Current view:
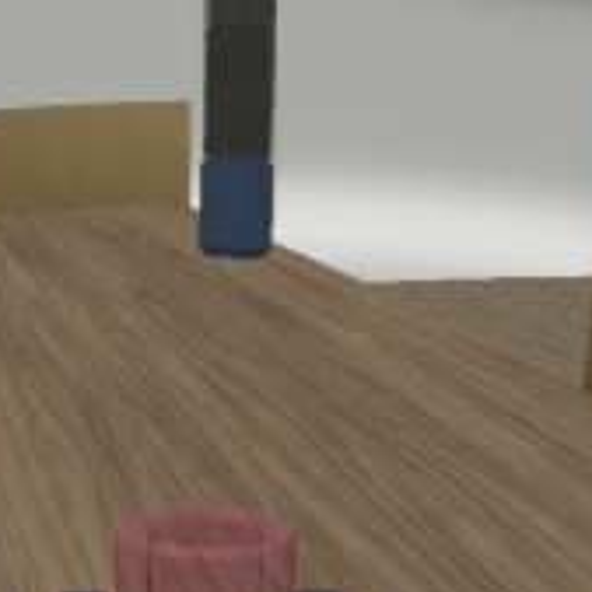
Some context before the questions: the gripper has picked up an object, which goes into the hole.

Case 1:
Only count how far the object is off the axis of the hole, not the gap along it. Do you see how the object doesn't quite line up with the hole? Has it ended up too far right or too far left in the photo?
It's ended up too far right.
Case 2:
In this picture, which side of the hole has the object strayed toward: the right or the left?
It has strayed toward the right.
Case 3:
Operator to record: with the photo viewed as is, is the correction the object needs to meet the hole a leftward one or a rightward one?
Leftward
